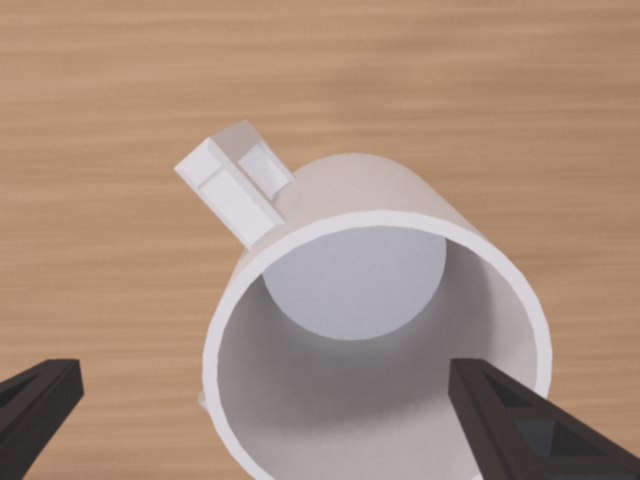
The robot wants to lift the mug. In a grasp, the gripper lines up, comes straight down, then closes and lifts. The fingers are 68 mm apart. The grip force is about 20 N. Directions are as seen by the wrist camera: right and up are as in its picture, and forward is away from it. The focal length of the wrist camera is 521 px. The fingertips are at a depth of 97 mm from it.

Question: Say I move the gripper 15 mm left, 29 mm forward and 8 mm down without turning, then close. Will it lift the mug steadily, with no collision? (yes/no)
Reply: no
